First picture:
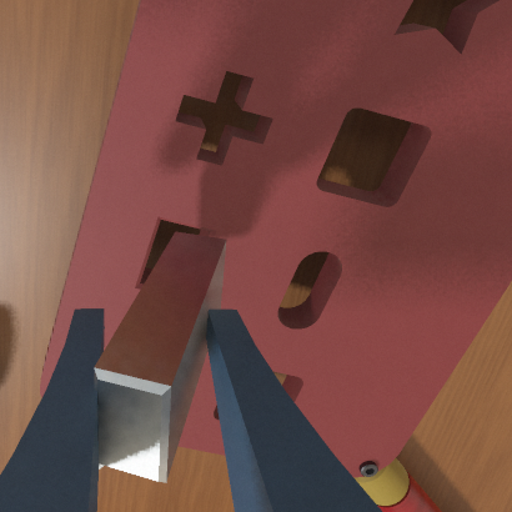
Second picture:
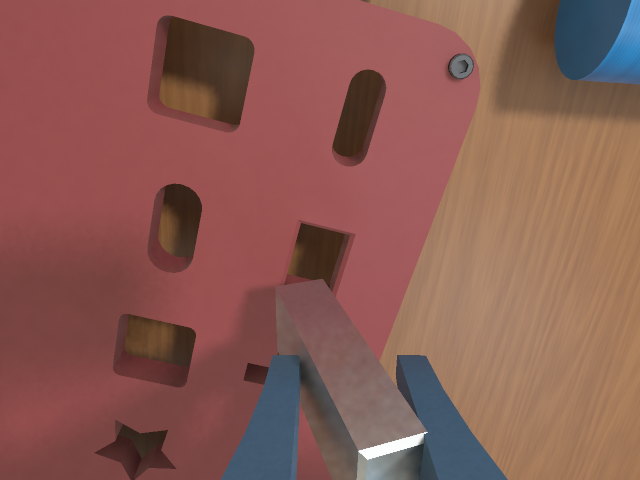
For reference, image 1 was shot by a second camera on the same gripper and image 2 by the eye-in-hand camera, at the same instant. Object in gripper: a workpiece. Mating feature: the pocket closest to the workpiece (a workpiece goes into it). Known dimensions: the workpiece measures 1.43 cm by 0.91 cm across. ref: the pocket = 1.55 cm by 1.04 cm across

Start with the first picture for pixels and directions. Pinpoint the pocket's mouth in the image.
(174,260)
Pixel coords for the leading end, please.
(199,269)
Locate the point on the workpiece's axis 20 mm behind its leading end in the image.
(172,331)
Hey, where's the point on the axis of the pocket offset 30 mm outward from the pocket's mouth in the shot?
(191,361)
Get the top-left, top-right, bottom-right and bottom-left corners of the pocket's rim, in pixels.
(161,221), (211,233), (187,296), (139,285)
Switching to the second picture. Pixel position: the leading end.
(298,312)
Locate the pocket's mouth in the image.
(315,264)
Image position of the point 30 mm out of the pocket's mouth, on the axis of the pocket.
(314,349)
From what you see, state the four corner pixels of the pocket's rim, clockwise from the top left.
(300,224), (350,236), (330,301), (282,290)
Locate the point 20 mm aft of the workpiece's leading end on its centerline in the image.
(334,380)
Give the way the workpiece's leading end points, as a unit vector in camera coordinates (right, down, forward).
[-0.33, -0.42, 0.85]
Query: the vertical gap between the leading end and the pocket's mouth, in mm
11
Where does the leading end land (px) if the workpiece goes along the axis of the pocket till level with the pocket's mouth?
(300,284)
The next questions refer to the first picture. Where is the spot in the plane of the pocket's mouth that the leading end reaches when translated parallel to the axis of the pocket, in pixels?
(192,239)
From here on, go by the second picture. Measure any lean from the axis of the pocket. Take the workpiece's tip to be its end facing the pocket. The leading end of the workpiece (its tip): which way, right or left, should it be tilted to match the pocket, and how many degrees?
Right, 19°
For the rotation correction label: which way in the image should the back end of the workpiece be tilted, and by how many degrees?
Left, 19°
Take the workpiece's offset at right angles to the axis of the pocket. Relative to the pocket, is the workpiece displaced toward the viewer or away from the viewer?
Away from the viewer
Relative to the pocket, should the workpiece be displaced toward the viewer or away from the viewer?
Toward the viewer
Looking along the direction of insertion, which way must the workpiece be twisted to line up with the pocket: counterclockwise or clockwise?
clockwise
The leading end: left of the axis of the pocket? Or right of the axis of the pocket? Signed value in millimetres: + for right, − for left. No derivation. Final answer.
-3
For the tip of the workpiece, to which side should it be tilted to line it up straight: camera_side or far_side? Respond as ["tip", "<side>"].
["tip", "far_side"]
